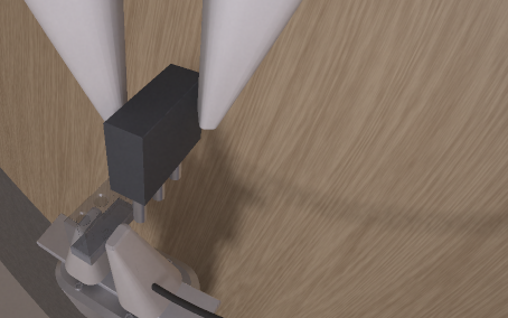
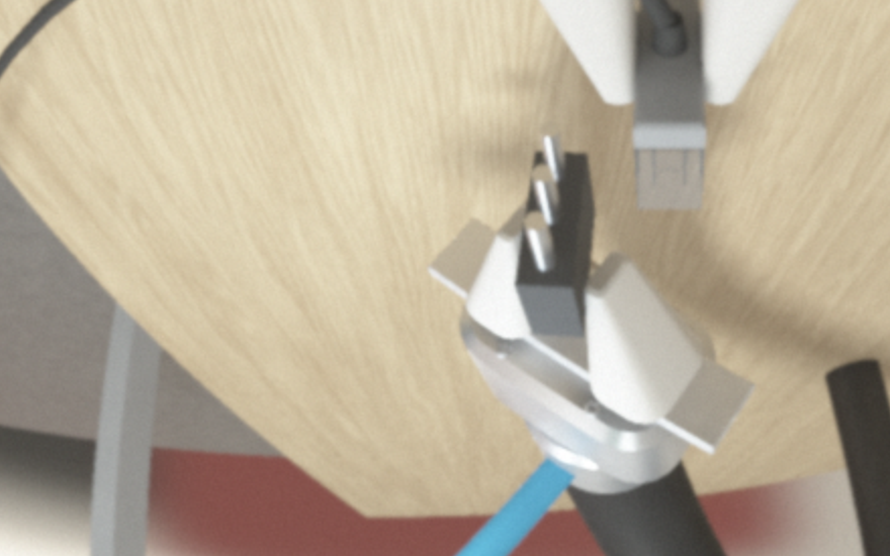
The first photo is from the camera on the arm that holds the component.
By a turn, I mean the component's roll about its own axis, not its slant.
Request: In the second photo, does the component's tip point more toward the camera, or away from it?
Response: Toward

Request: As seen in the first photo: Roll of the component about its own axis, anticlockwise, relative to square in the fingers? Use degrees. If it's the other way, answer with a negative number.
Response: -31

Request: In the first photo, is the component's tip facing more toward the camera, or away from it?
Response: Away

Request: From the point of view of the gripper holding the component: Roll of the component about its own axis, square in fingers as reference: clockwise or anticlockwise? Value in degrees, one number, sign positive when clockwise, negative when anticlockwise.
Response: 31
